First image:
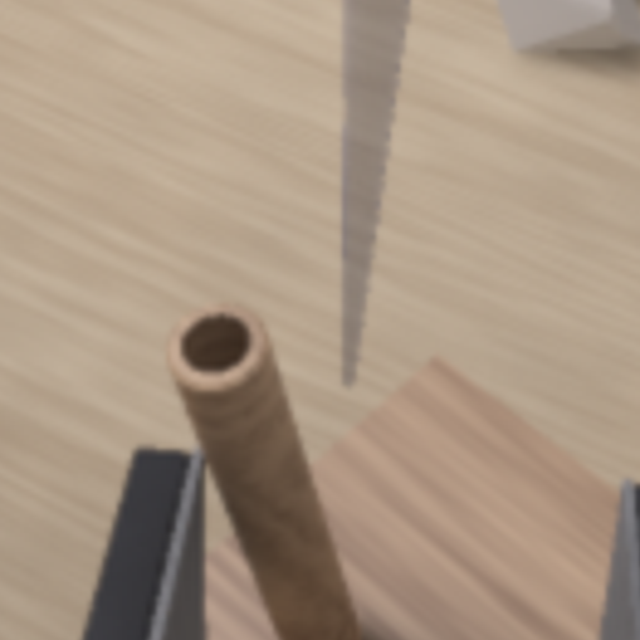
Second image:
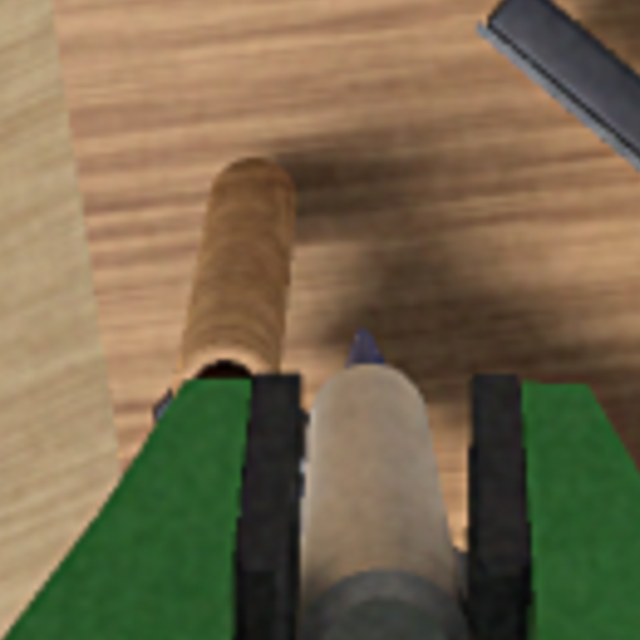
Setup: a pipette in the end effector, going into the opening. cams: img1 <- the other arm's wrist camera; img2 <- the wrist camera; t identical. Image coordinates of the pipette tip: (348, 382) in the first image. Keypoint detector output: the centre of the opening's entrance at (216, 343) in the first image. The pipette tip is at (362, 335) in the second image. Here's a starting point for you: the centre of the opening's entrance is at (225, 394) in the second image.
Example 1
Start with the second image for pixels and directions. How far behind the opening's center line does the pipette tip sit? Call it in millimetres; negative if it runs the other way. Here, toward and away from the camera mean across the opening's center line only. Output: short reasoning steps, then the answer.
The second image: leading end at (362, 335), opening at (225, 394)
The first image: leading end at (348, 382), opening at (216, 343)
Let g be the gap along the axis, d the offset away from the second image's camera, and s the offset to the right in the second image
s ≈ 10.0 mm
In the second image it looks -5.8 mm out along the axis: 0.34 g + 0.94 d - 0.05 s = -5.8
In the first image it looks -5.9 mm out along the axis: 0.59 g - 0.18 d - 0.78 s = -5.9
Solving: g = 1.4 mm, d = -6.1 mm
So: -6.1

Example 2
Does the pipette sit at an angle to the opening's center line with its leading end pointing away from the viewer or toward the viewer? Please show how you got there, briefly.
If it were straight, the pipette would be seen about 19° from end-on
It's seen about 6° from end-on
Its rear end leans 19 - 6 = 13° toward the viewer, so its leading end points away from the viewer
So: Away

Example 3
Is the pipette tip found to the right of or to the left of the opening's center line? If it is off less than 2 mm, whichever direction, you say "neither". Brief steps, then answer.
Leading end at (362, 335), opening at (225, 394)
Gap along the axis ≈ 1.5 mm
Pushed straight in, it lands at (362, 328)
Its miss has a component of 131.3 px to the right
Scale that way ≈ 13.07 px/mm
Offset = 131.3 / 13.07 = 10.0 mm
So: Right

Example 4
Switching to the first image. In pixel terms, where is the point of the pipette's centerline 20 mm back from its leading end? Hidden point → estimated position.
(362, 188)

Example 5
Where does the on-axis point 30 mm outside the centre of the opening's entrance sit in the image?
(127, 81)

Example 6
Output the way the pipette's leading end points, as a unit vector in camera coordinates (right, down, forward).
[-0.09, 0.78, 0.62]

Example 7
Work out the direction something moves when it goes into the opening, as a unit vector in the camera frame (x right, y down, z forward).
[0.09, 0.69, 0.71]

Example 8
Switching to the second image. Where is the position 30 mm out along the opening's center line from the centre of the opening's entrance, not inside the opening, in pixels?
(203, 545)

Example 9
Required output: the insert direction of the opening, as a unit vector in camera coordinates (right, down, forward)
[-0.06, -0.21, 0.98]

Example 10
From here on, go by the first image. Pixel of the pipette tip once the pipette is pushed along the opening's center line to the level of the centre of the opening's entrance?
(350, 393)
